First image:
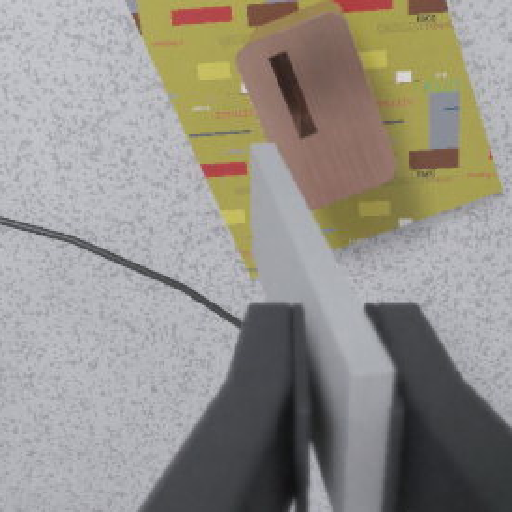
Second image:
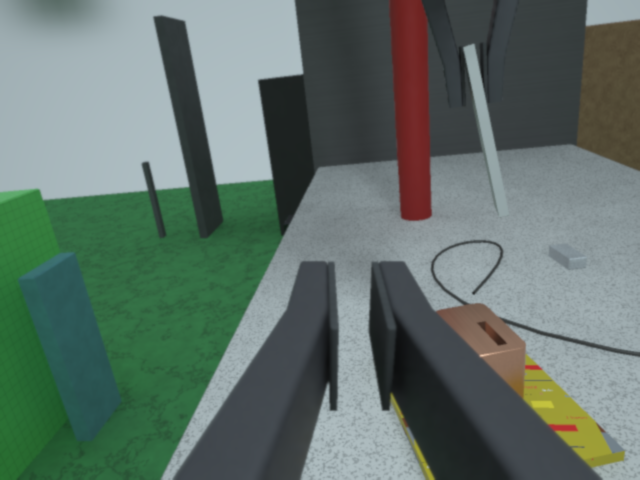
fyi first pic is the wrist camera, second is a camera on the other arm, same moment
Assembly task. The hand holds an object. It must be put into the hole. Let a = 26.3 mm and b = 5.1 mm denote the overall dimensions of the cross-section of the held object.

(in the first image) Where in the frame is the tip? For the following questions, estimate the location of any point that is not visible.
[262, 199]

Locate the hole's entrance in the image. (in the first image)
[293, 95]

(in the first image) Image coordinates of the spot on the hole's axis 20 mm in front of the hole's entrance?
[291, 108]

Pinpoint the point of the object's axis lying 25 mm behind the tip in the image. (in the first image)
[280, 244]

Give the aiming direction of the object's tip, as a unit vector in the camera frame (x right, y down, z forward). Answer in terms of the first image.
[-0.16, -0.44, 0.89]

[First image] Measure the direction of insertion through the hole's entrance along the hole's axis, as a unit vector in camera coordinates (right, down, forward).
[0.04, -0.40, 0.92]

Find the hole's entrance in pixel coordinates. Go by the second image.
[491, 332]

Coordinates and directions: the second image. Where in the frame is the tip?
[501, 210]

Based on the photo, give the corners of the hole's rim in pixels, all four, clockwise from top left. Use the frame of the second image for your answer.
[476, 322], [485, 321], [507, 343], [498, 345]

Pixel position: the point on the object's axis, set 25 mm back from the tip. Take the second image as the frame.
[492, 167]

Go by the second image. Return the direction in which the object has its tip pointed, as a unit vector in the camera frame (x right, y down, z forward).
[0.29, 0.93, 0.24]

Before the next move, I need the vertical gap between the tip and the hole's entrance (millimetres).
74

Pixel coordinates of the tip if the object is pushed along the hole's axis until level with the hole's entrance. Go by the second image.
[498, 324]

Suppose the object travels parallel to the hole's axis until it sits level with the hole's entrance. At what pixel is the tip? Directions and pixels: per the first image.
[276, 126]

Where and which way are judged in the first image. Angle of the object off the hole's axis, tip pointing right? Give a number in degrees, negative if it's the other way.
-11

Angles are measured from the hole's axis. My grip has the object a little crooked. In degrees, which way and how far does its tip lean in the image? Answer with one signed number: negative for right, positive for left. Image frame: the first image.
11°

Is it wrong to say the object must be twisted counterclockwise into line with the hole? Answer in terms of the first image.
No

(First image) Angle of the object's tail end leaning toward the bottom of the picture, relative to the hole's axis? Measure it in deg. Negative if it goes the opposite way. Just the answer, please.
3

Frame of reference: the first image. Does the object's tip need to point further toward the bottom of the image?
Yes

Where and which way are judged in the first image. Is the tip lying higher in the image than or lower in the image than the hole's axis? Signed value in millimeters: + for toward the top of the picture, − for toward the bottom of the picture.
-10

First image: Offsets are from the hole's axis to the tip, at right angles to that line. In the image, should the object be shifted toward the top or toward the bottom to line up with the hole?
Toward the top

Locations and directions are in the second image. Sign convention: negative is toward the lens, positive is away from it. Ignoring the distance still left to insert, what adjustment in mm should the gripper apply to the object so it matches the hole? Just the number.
-10

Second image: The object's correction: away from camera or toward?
Toward the camera.
